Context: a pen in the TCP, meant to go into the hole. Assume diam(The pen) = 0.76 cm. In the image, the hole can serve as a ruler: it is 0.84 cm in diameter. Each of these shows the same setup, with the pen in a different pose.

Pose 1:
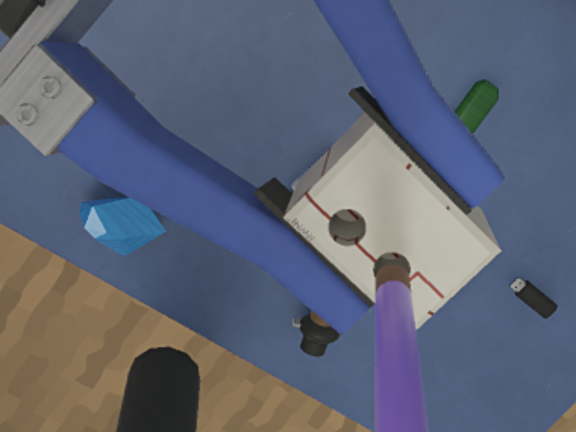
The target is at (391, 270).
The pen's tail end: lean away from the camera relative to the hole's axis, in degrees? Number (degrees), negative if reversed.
0.1

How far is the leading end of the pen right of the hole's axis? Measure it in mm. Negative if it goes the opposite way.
0.0

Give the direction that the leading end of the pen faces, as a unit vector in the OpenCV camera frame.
[-0.01, -0.36, 0.93]

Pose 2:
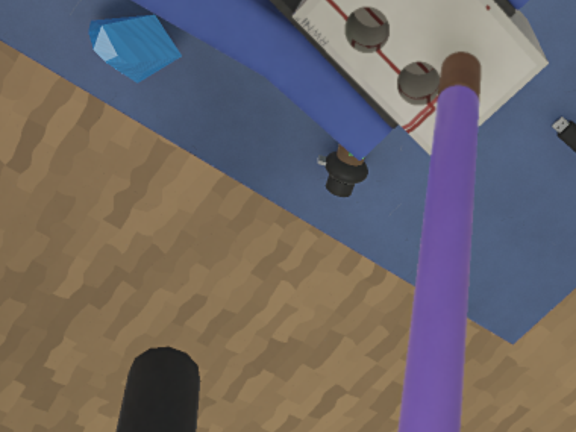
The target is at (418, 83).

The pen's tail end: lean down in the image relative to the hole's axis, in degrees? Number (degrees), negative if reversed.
15.7

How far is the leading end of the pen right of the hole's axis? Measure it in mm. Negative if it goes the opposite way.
7.9

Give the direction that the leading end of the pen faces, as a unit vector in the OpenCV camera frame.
[0.10, -0.72, 0.69]

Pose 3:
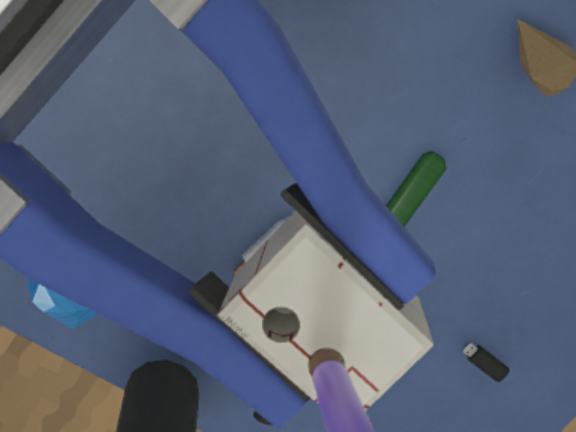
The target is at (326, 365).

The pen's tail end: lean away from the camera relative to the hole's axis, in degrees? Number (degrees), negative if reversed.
-7.3

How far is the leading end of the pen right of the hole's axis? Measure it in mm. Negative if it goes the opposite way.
-0.1

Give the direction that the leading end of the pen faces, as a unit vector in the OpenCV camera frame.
[-0.14, -0.18, 0.97]

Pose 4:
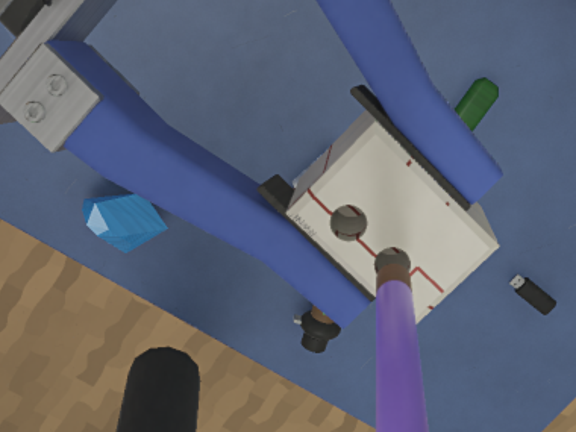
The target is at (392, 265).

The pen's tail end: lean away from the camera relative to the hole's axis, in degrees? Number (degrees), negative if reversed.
0.0

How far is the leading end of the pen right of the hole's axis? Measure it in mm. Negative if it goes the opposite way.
0.0

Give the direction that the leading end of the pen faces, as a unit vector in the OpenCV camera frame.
[-0.01, -0.36, 0.93]

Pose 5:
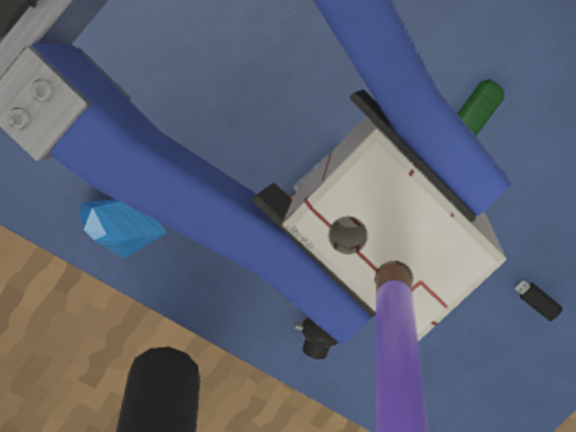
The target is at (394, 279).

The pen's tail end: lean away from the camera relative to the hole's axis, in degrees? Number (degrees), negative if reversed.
0.0

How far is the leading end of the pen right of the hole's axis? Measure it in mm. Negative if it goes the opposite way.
-0.2

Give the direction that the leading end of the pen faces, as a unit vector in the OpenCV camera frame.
[-0.01, -0.36, 0.93]

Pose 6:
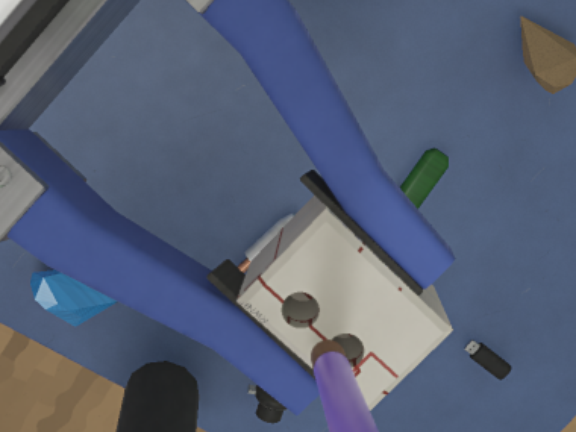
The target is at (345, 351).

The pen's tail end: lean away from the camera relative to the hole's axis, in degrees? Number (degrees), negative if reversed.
-5.5

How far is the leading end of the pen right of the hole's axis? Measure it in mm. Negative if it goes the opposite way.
-4.1

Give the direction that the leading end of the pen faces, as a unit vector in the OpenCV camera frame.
[-0.14, -0.20, 0.97]

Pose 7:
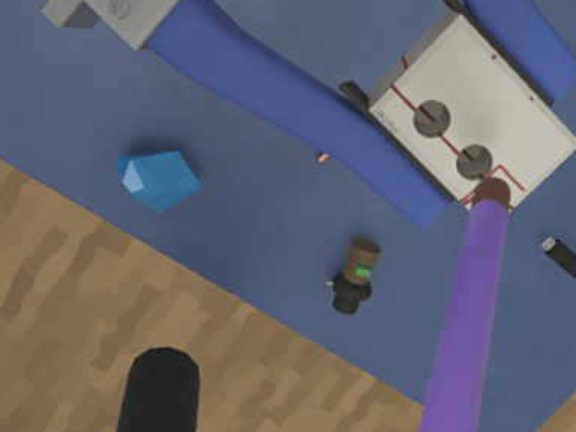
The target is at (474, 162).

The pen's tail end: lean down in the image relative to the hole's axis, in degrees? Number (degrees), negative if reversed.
10.7

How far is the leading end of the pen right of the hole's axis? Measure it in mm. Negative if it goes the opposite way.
1.6

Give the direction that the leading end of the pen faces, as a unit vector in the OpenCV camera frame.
[0.17, -0.52, 0.84]

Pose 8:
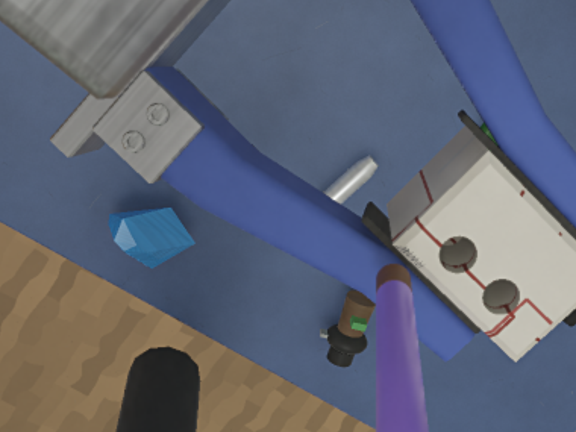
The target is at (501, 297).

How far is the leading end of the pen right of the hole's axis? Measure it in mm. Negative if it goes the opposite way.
-21.3

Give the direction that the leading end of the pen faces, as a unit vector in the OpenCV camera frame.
[-0.01, -0.36, 0.93]
